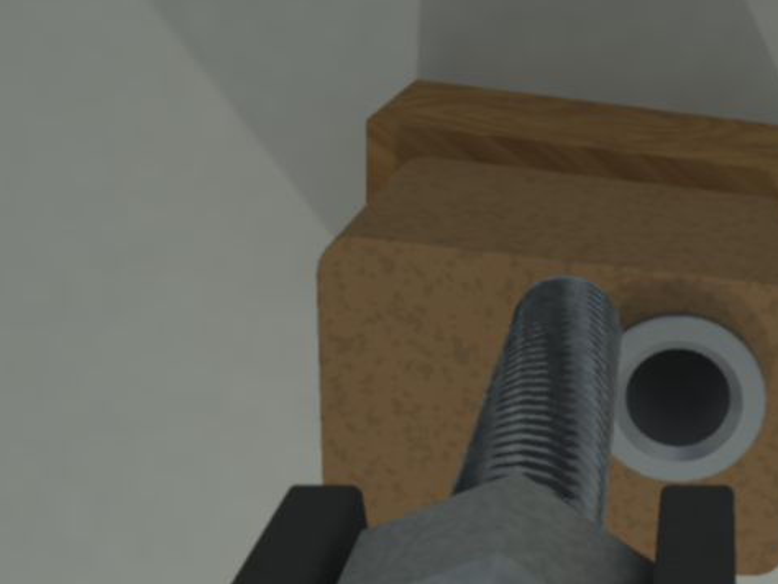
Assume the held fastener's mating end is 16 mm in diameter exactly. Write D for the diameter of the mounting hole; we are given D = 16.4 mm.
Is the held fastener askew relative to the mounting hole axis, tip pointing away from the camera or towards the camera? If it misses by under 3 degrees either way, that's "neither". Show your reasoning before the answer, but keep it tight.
If it were straight, the held fastener would be seen about 19° from end-on
It's seen about 19° from end-on
Its tail end leans 19 - 19 = 0°
So: neither
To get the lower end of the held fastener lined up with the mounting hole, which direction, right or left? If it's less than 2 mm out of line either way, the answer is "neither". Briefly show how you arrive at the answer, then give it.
Tip at (567, 326), mounting hole at (678, 402)
Gap along the axis ≈ 6.3 mm
Pushed straight in, it lands at (570, 312)
Its miss has a component of 115.5 px left
Scale that way ≈ 6.63 px/mm
Offset = 115.5 / 6.63 = 17.4 mm
So: right
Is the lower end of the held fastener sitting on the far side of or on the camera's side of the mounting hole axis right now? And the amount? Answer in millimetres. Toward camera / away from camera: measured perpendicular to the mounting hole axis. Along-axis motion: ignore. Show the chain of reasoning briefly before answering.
Tip at (567, 326), mounting hole at (678, 402)
Gap along the axis ≈ 6.3 mm
Pushed straight in, it lands at (570, 312)
Its miss has a component of 78.2 px towards the camera
Scale that way ≈ 6.28 px/mm
Offset = 78.2 / 6.28 = 12.5 mm
So: camera's side, 12.5 mm
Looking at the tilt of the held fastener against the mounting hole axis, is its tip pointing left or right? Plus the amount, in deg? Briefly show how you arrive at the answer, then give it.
Tip at (567, 326)
50 mm back along its center line: (536, 472)
If it were straight, that would be at (534, 472)
The difference has a component of 2.6 px right
At about 9.28 px/mm, that's 2.6 / 9.28 = 0.3 mm
Its tail end leans asin(0.3 / 50) = 0° that way
So: 0 degrees
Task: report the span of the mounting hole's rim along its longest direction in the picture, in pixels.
106 px
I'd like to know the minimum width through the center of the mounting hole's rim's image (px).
98 px
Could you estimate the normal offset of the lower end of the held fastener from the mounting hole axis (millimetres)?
21.4 mm
